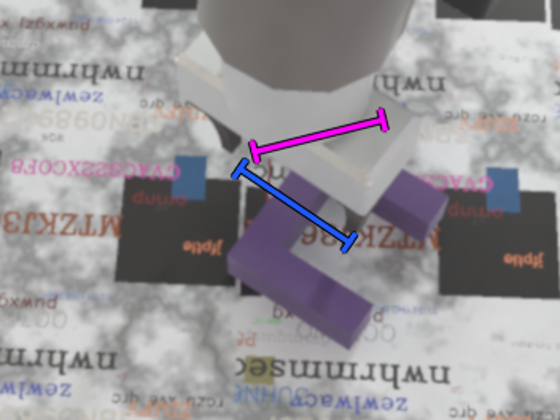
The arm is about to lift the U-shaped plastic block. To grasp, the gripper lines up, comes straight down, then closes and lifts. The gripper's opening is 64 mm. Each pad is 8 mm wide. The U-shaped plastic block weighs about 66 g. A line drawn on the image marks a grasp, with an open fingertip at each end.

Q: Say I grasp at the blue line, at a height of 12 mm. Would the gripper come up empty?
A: No
